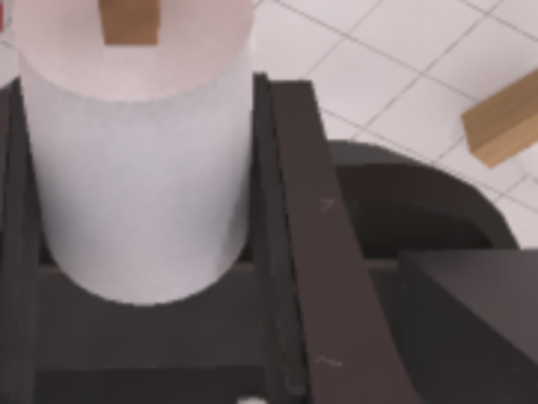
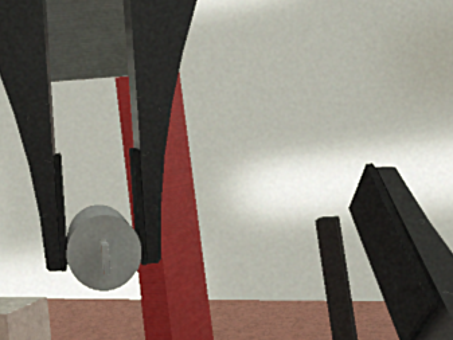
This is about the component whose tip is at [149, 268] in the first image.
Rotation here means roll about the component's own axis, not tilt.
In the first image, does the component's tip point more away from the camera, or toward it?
Away
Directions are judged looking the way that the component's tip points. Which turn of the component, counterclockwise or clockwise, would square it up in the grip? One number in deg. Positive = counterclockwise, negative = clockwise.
+2.3
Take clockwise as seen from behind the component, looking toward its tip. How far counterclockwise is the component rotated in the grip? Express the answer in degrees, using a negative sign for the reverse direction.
-2.3
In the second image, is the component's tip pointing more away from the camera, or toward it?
Toward
